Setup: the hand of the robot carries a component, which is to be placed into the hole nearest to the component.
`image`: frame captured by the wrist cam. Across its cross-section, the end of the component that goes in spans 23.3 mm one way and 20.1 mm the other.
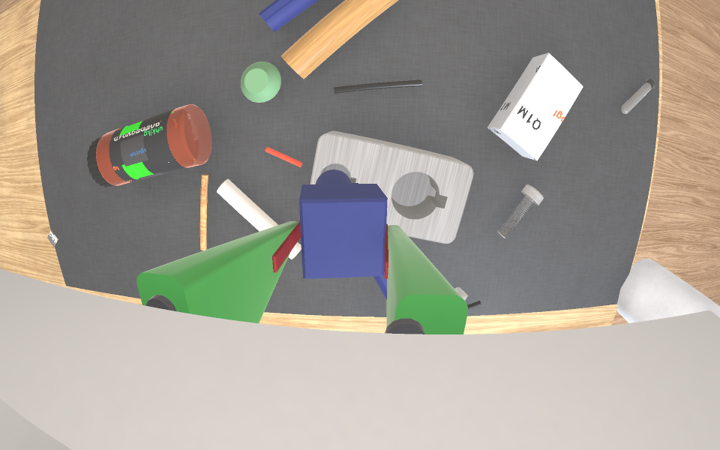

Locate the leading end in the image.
(333, 187)
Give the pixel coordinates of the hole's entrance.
(335, 179)
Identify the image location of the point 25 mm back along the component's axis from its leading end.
(335, 200)
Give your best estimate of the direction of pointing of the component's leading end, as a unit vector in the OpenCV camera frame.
[-0.12, -0.34, 0.93]
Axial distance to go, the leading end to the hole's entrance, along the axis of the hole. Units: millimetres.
Can't tell exactly from nearly end-on: probably 37 to 61 mm. A side view would help.
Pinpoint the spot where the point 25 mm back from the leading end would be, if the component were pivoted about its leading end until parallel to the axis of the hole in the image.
(328, 198)
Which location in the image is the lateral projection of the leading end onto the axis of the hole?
(327, 194)
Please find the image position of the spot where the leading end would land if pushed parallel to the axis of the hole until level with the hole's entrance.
(339, 174)
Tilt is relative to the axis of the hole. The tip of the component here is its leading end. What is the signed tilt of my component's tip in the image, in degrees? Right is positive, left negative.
-8°
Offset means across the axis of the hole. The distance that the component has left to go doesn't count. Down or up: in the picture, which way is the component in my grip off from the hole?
up
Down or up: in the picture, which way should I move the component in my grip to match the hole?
down
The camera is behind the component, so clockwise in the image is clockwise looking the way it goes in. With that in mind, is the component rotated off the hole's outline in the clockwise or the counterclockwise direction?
It's rotated off in the counterclockwise direction.
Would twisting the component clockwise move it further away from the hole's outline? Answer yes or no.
No
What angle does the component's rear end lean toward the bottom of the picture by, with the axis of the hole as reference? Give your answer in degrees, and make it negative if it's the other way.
1
